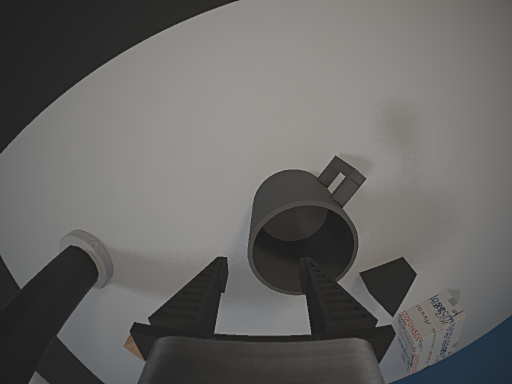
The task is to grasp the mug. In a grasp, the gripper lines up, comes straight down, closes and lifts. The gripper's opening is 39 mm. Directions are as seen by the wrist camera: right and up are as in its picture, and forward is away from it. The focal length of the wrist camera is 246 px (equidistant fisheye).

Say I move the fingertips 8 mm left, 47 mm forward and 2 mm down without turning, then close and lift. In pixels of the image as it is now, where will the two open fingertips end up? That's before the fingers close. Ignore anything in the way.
[224, 248] and [277, 249]

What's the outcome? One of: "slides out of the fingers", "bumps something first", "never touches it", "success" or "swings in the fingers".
success
